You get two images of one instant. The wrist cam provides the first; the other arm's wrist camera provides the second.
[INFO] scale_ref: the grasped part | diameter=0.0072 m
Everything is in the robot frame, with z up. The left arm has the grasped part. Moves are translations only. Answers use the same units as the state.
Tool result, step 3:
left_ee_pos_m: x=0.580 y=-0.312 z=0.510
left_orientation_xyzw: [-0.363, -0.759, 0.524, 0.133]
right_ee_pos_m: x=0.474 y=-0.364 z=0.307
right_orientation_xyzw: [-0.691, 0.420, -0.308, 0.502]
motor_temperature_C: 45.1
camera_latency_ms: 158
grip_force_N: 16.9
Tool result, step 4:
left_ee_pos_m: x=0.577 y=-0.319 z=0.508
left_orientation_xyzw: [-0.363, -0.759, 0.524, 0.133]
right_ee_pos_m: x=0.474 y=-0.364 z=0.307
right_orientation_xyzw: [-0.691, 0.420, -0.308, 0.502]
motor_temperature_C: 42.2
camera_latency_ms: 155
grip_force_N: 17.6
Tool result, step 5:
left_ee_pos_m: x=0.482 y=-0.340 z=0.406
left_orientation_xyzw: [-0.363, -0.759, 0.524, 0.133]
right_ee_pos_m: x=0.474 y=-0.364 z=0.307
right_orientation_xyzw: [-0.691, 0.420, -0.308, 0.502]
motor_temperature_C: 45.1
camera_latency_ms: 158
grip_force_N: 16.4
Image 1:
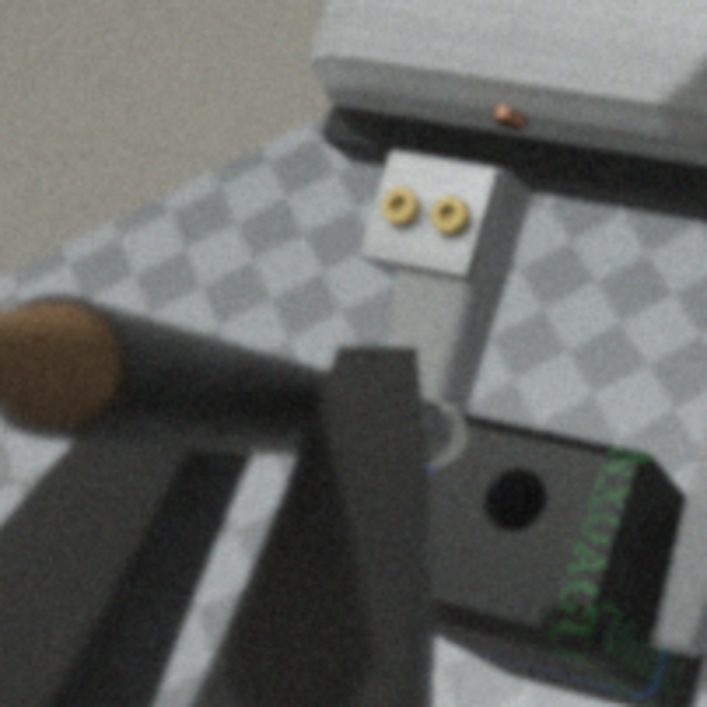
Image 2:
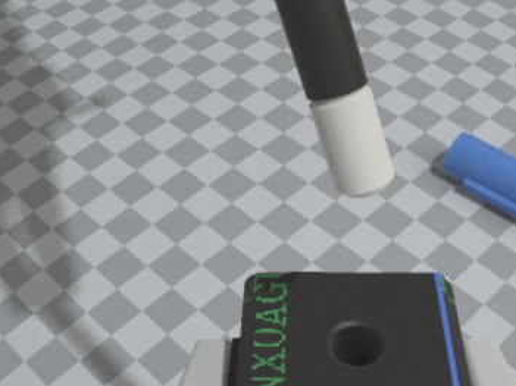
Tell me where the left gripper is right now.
x=0.482 y=-0.340 z=0.406
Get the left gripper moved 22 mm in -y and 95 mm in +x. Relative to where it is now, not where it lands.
x=0.095 y=-0.022 z=0.000
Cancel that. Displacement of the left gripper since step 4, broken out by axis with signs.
x=-0.095 y=-0.021 z=-0.102
